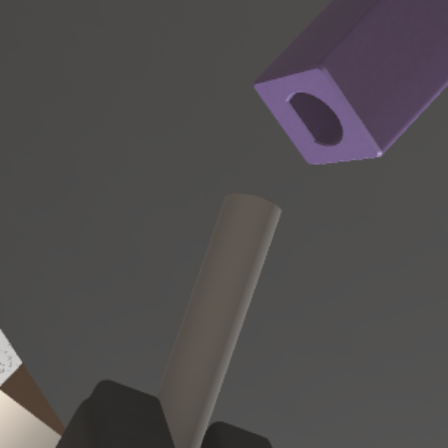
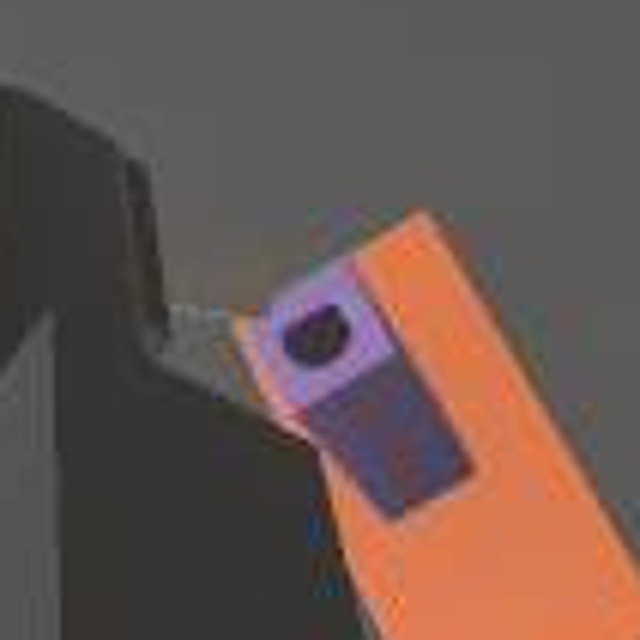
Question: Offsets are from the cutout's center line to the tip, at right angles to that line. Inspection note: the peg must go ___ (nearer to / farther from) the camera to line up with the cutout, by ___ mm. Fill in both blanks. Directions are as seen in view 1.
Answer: Nearer to, 3.4 mm
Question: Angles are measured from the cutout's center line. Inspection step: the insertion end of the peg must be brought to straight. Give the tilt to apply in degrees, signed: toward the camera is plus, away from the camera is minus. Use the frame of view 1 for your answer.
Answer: -6°
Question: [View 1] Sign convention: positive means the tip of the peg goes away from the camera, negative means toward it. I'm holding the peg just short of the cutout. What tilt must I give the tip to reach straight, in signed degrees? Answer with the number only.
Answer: 6
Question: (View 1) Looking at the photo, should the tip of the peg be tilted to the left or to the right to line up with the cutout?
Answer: To the right.
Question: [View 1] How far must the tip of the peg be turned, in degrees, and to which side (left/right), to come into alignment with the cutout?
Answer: 24 degrees, right
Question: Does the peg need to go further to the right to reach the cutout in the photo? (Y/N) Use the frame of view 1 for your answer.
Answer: N
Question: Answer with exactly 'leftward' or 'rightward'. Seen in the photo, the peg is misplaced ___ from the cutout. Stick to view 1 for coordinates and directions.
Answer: rightward
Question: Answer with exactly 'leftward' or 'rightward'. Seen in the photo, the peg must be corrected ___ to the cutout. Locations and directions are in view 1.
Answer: leftward
